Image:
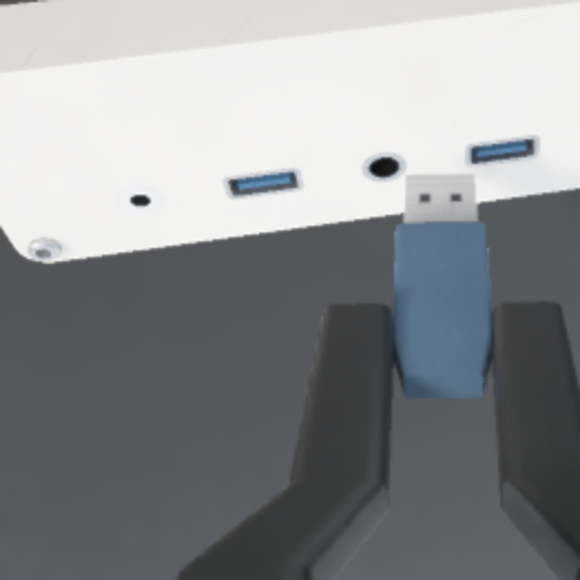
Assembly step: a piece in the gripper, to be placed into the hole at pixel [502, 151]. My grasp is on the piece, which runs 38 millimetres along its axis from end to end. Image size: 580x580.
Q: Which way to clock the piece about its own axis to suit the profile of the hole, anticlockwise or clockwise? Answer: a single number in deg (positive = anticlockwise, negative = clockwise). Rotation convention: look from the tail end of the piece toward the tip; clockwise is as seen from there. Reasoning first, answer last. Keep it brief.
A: Across its tip, its midline runs from [405, 182] to [474, 181]
Matched to the hole, that would run from [405, 183] to [474, 180]
So it's rolled about 2° clockwise
So: 2
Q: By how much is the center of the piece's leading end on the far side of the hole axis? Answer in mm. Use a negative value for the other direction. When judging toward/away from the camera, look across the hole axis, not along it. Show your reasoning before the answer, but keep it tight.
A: Tip at [440, 181], hole at [502, 151]
Gap along the axis ≈ 11.2 mm
Pushed straight in, it lands at [431, 134]
Its miss has a component of 31.1 px nearer to the camera
Scale that way ≈ 3.54 px/mm
Offset = 31.1 / 3.54 = 8.8 mm
So: -8.8
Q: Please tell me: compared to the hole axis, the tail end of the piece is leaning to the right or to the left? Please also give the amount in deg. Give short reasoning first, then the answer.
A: Tip at [440, 181]
30 mm back along its center line: [442, 334]
If it were straight, that would be at [467, 337]
The difference has a component of 23.4 px to the left
At about 6.78 px/mm, that's 23.4 / 6.78 = 3.5 mm
Its tail end leans asin(3.5 / 30) = 7° that way, so its tip points to the right
So: 7° left
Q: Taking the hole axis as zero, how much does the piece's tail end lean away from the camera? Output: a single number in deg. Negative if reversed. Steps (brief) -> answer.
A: Tip at [440, 181]
30 mm back along its center line: [442, 334]
If it were straight, that would be at [467, 337]
The difference has a component of 7.2 px nearer to the camera
At about 3.5 px/mm, that's 7.2 / 3.5 = 2.1 mm
Its tail end leans asin(2.1 / 30) = 4° that way, so its tip points further from the camera
So: -4
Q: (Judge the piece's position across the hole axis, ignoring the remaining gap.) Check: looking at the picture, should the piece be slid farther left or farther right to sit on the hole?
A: Farther right
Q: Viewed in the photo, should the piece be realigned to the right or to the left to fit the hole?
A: Right
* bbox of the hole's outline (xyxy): [470, 138, 534, 164]
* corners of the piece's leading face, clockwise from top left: [405, 173], [474, 172], [474, 189], [406, 191]
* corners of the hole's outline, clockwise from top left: [470, 147], [534, 138], [534, 155], [470, 164]
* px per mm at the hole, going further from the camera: 3.4
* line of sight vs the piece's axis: 48°
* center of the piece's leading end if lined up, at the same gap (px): [514, 197]
